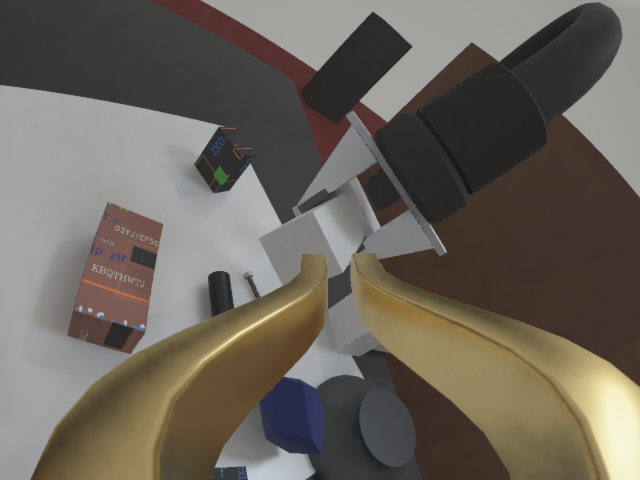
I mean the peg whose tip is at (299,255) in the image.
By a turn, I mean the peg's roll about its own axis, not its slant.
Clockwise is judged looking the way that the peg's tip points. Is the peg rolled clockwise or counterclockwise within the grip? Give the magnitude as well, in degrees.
Counterclockwise, 9°
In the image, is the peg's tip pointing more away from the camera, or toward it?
Toward
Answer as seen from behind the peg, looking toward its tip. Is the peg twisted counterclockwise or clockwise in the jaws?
Counterclockwise
